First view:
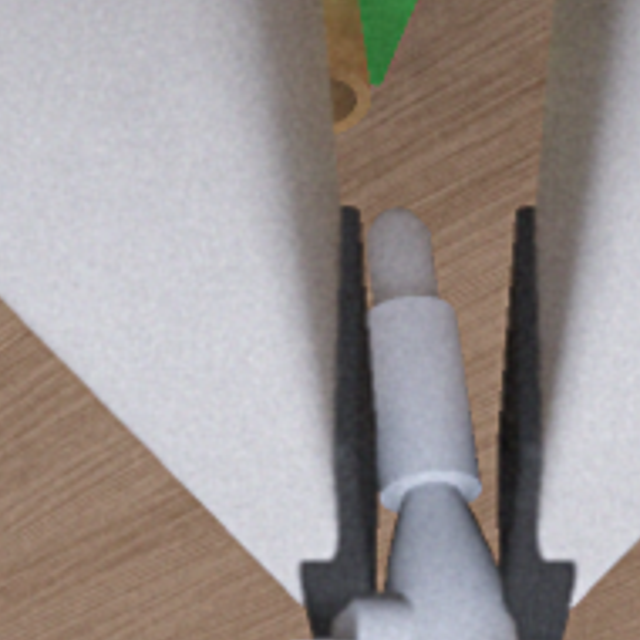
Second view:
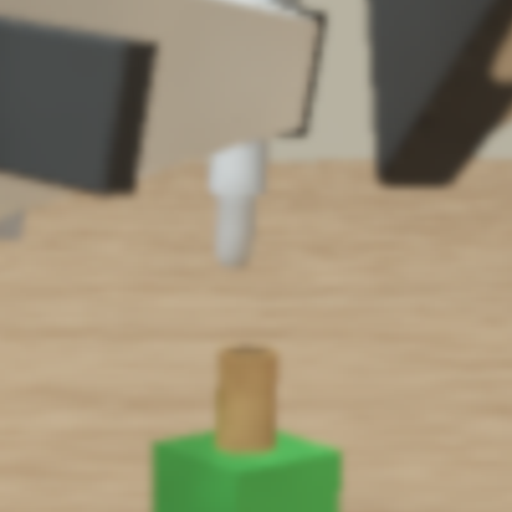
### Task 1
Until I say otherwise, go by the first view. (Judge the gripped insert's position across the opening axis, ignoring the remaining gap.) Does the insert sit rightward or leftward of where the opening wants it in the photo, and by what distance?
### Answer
Rightward, 5 mm
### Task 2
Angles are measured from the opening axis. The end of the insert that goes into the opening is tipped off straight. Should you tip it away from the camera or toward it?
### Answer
away
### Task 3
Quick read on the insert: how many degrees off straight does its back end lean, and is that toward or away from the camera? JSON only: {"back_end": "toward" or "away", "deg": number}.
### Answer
{"back_end": "away", "deg": 5}
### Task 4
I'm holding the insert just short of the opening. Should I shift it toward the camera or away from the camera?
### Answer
I should shift it toward the camera.
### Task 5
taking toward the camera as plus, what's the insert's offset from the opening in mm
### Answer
-5 mm
